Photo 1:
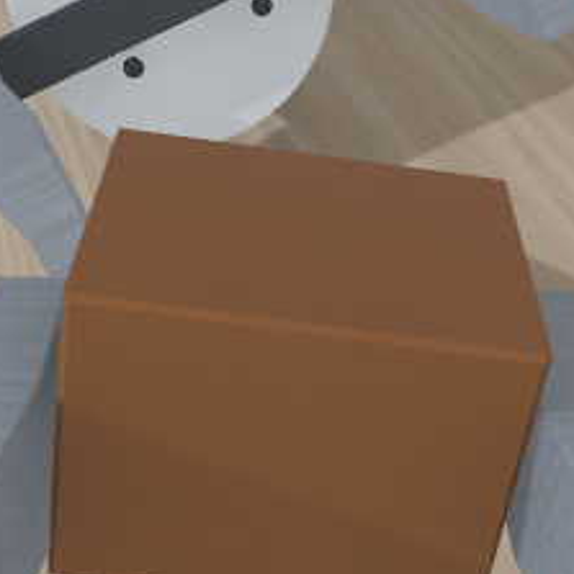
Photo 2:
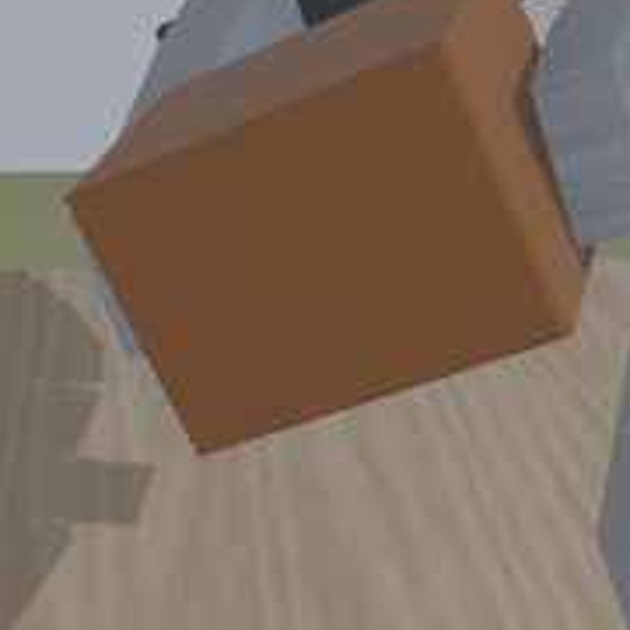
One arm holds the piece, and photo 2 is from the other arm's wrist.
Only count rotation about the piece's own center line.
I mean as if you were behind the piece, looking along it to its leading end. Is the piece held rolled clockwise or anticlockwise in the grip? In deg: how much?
6 degrees clockwise

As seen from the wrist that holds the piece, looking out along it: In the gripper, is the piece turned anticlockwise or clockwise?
clockwise

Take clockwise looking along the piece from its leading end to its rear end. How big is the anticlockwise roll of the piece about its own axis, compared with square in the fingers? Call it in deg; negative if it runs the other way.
6

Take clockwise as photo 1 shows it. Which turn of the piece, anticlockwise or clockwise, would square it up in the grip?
anticlockwise

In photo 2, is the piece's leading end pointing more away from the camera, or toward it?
toward
